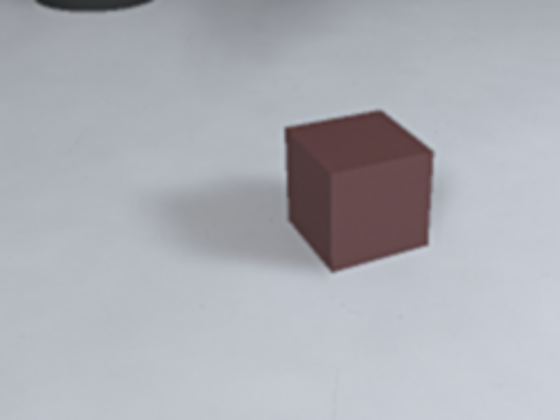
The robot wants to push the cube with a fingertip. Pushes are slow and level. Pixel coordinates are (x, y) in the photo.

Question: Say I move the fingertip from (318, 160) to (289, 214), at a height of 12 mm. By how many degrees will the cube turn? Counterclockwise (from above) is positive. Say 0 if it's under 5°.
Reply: 34
